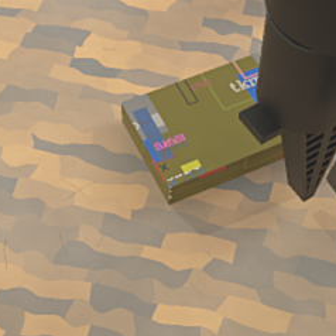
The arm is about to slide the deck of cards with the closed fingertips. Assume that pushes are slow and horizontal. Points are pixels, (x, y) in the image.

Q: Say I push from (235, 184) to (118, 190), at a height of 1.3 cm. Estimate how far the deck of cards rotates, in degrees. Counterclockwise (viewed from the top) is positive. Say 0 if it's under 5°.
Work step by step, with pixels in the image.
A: In the image, it goes mostly left.
The center of mass is at (215, 125).
The push's line passes below the center of mass.
Pushing left, below the center of mass, turns it clockwise.
Answer: -13
